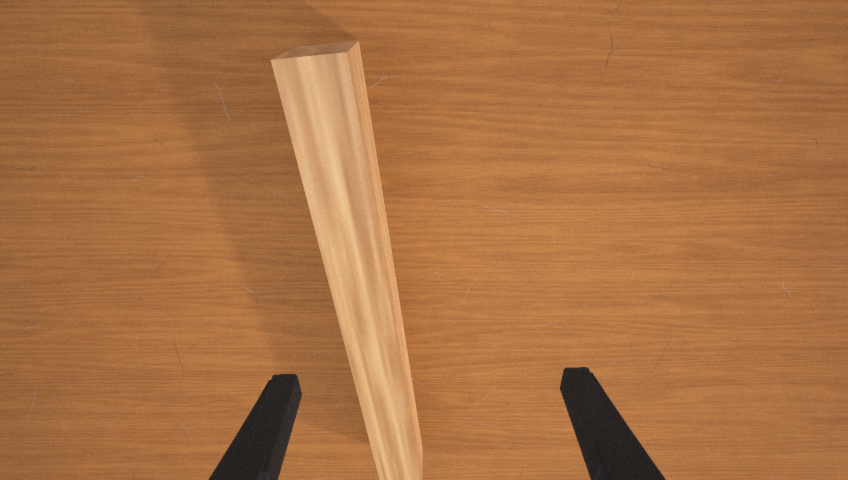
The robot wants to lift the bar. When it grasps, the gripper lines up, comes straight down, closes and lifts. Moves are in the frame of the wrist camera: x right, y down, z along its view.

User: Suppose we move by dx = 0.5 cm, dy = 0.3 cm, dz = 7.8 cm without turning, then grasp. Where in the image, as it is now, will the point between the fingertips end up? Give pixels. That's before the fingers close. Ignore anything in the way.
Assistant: (438, 327)

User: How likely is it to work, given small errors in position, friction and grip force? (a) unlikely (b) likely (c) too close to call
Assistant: a

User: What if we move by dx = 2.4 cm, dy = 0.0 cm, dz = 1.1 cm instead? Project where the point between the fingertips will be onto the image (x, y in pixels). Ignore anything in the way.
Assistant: (516, 368)

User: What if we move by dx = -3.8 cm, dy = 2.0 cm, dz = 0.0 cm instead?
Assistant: (278, 462)

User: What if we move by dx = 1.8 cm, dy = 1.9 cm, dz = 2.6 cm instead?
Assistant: (487, 413)

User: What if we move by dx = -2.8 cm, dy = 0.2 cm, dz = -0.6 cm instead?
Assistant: (310, 398)

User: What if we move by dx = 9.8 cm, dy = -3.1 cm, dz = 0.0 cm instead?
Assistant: (823, 256)

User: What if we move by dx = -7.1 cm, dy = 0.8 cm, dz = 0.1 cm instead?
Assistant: (148, 410)
